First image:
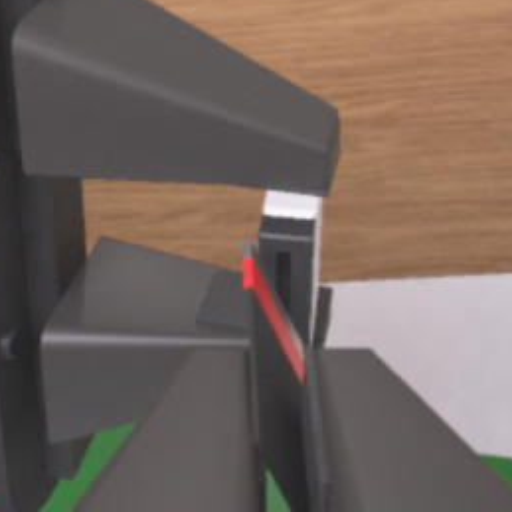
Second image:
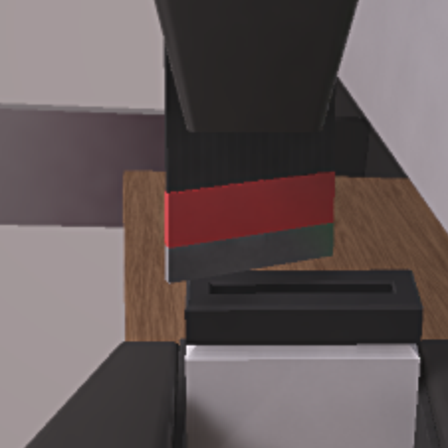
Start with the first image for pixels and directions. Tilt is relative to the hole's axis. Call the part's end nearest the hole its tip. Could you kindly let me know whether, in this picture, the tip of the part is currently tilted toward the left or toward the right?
The tip is tilted toward the left.
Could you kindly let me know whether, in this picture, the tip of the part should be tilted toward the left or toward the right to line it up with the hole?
The tip should be tilted toward the right.
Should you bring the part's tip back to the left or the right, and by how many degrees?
The right, 10°
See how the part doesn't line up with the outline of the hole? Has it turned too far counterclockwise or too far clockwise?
counterclockwise
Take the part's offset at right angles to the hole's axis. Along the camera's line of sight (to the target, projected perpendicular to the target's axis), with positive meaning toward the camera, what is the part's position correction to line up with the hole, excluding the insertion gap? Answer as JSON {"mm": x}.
{"mm": -5.6}
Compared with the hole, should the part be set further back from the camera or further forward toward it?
Further back
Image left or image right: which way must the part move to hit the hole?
Image right
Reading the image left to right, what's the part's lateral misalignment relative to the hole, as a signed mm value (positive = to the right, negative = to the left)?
-1.9 mm
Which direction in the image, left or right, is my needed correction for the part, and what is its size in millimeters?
Right, 1.9 mm
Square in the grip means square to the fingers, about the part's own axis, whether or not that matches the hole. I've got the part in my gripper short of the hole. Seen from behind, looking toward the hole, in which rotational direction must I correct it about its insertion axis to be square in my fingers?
Clockwise
